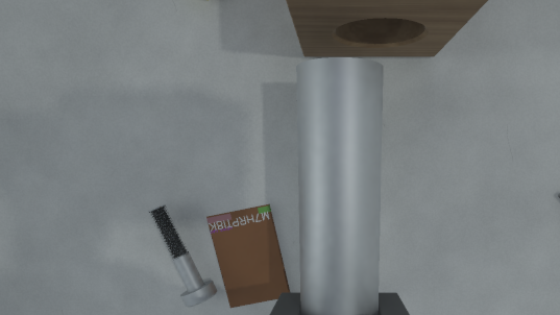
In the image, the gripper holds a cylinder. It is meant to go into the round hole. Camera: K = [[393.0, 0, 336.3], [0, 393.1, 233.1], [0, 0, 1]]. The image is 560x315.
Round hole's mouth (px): (379, 34)
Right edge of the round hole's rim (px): (424, 33)
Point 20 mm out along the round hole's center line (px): (378, 95)
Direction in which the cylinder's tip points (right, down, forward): [0.00, -0.98, -0.19]
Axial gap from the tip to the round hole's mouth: 11.0 mm
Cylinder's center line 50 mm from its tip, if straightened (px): (339, 211)
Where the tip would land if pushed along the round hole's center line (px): (339, 33)
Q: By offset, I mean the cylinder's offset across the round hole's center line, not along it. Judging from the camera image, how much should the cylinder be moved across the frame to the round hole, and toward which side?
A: 13.6 mm toward the right
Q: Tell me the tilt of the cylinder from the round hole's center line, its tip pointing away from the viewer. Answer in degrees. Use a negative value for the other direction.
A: 0
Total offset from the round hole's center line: 13.7 mm
